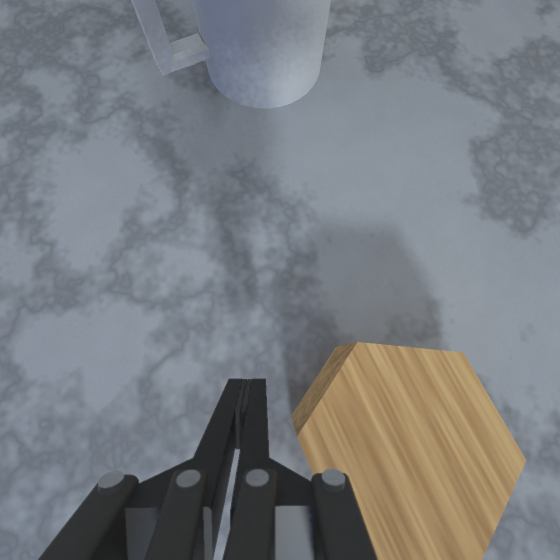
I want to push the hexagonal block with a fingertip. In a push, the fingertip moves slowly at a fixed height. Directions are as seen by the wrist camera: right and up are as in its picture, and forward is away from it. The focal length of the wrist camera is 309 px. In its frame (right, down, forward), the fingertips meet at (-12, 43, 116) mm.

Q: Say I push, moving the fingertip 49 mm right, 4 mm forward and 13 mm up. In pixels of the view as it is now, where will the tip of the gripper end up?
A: (374, 357)

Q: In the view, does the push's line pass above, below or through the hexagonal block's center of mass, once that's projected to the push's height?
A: Above it

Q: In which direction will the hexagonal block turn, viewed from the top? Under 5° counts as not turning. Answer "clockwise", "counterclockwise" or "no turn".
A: clockwise

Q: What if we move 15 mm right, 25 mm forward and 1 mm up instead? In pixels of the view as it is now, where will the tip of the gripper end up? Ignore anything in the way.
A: (285, 372)

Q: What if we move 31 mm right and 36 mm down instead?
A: (331, 491)

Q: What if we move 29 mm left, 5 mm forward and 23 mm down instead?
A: (173, 449)
